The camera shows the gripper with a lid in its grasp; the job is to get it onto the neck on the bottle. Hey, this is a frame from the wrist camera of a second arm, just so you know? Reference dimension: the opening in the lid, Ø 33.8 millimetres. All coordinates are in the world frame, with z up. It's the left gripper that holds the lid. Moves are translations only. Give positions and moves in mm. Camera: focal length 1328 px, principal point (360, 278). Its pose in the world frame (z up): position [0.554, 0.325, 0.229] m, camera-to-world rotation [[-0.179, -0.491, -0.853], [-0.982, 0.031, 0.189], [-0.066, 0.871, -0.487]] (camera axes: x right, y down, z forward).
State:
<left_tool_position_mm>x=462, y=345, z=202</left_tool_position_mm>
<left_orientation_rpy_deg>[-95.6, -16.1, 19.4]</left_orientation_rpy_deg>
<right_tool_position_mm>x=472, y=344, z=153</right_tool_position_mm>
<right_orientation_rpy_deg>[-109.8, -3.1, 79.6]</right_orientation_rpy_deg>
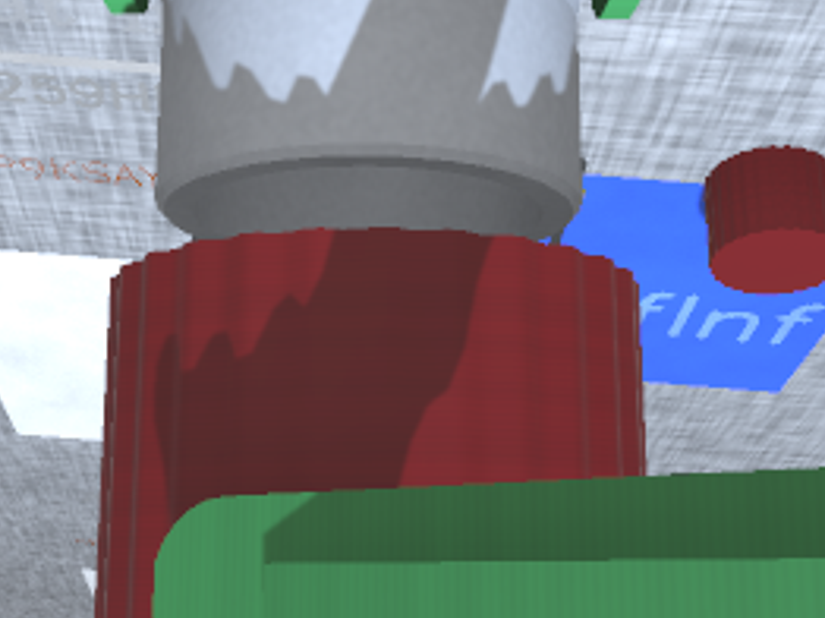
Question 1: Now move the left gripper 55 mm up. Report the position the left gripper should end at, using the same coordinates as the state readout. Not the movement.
x=462, y=345, z=257
